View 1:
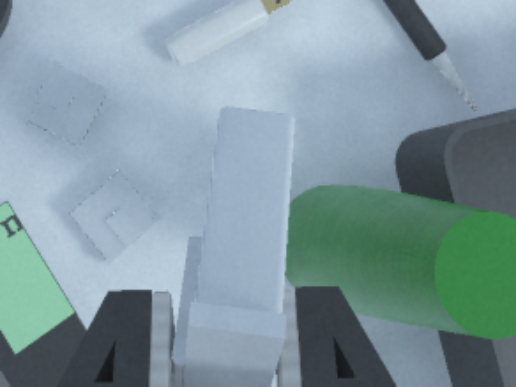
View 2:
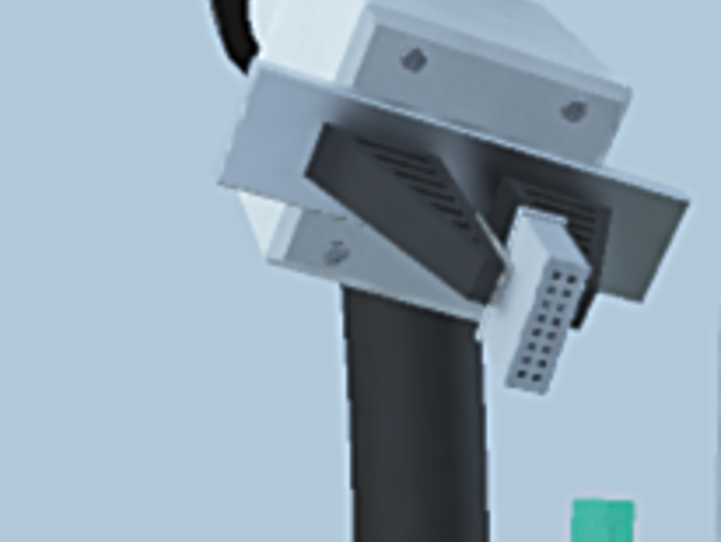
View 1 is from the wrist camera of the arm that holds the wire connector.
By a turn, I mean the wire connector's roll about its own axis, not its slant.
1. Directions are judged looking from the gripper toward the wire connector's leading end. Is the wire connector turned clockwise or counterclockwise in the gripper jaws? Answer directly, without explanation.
clockwise
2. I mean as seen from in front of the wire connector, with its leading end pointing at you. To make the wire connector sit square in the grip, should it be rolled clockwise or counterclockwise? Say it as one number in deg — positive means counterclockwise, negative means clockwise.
-4.1
